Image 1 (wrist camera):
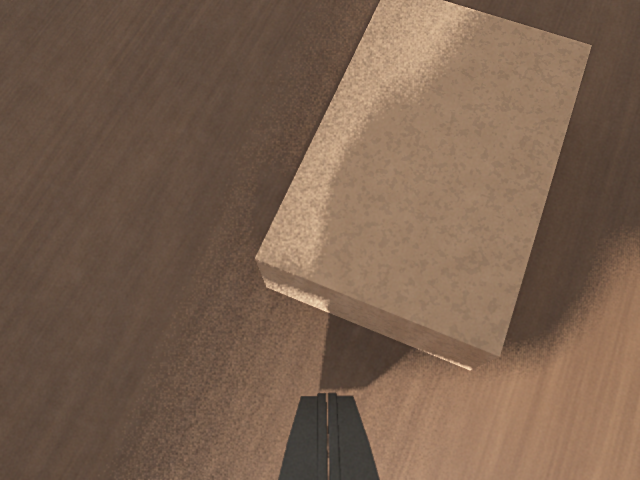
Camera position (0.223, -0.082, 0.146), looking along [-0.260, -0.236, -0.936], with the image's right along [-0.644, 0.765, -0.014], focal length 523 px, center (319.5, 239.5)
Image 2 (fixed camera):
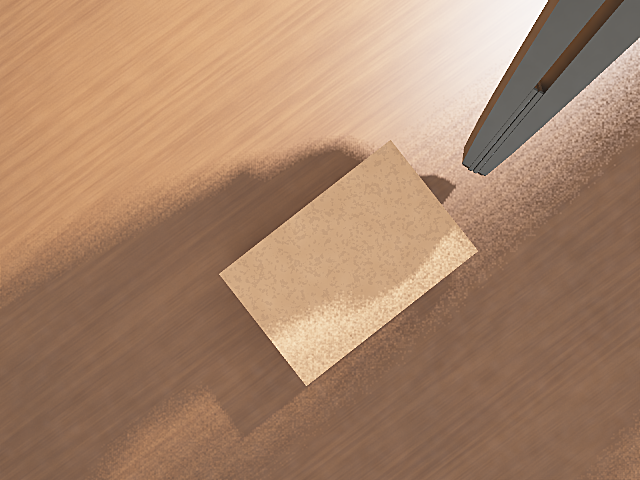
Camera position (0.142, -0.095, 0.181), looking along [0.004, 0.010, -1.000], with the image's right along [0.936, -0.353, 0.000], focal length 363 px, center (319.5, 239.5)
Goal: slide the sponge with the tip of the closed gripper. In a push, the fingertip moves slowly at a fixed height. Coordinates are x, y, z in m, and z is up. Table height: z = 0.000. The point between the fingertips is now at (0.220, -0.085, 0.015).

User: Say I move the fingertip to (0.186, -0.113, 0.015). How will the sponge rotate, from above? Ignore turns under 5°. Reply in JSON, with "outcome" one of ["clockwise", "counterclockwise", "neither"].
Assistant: {"outcome": "clockwise"}

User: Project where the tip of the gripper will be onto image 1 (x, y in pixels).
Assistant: (328, 243)

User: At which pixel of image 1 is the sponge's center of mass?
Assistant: (427, 167)
